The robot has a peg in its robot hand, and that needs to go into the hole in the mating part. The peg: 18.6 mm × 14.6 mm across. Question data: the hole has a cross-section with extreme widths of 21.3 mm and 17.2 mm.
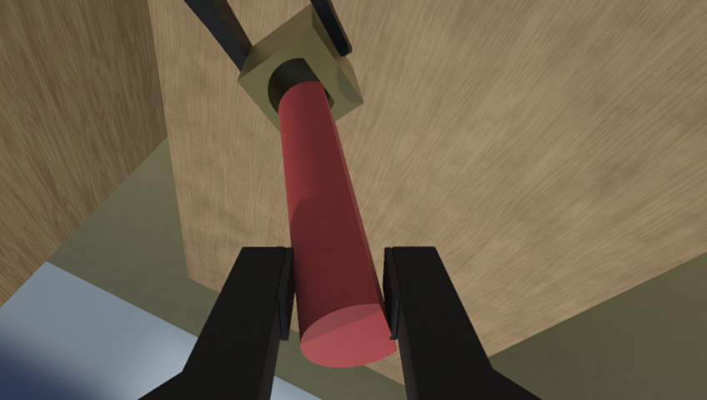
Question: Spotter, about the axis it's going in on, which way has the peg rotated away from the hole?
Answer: Clockwise
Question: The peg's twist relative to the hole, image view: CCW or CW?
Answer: CW
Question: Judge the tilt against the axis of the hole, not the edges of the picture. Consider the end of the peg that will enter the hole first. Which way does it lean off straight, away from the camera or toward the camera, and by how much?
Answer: Toward the camera, 8.0°
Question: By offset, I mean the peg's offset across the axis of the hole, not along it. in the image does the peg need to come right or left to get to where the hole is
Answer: left
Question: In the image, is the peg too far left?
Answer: No
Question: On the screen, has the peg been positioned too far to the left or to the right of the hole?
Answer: It has been positioned too far to the right.
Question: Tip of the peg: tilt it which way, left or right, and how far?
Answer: 5.3° to the right
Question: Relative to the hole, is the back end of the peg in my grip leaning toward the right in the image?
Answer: Yes
